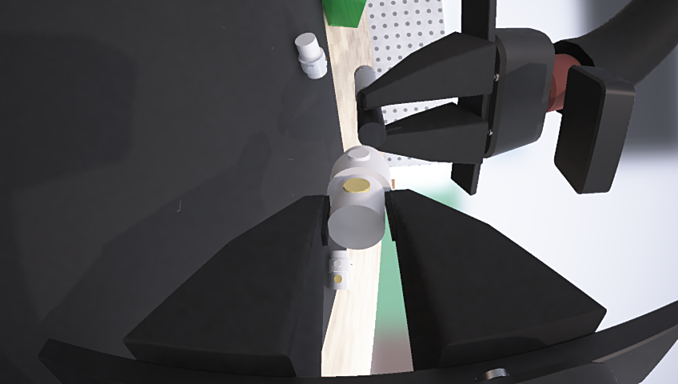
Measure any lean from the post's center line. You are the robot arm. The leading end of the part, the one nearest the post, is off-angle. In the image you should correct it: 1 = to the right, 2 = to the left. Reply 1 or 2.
2

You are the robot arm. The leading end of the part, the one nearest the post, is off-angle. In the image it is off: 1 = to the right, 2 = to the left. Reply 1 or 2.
1

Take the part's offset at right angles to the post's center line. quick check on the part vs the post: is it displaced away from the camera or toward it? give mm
toward the camera, 2.3 mm

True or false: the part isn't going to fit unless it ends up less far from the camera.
False

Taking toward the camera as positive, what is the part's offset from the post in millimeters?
2.3 mm

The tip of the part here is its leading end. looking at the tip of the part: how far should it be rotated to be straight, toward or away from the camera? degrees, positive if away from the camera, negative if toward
-4°

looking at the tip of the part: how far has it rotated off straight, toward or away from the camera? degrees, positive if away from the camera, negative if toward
+4°

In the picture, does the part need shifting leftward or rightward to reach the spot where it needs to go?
It needs shifting rightward.

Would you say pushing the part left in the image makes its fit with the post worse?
Yes

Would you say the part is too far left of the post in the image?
Yes
